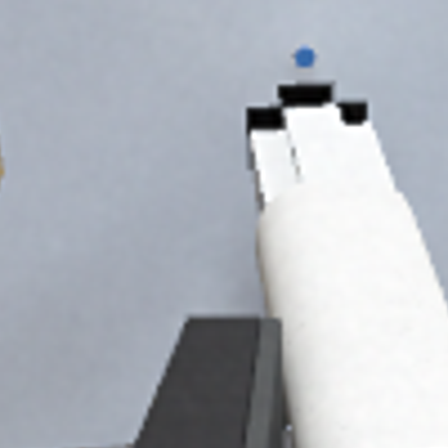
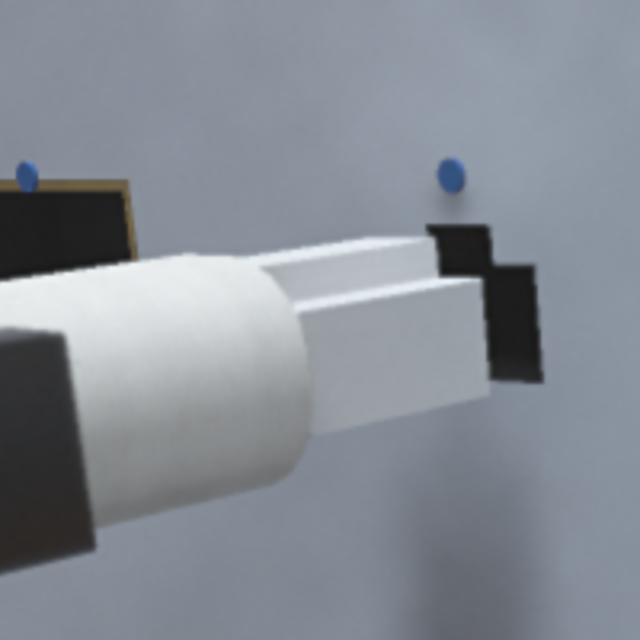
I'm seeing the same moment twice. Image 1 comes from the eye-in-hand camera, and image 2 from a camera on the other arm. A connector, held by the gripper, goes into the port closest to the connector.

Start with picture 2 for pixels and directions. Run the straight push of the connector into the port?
Yes. It's lined up and straight, so push it straight in.
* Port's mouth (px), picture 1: (307, 135)
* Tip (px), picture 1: (312, 157)
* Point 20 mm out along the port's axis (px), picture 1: (330, 240)
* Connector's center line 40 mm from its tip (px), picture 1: (382, 411)
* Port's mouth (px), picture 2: (466, 321)
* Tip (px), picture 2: (414, 333)
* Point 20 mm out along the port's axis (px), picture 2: (214, 371)
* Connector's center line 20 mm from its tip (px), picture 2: (157, 384)
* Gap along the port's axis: 4.4 mm
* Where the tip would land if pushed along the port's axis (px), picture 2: (466, 323)
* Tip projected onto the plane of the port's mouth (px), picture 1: (307, 136)
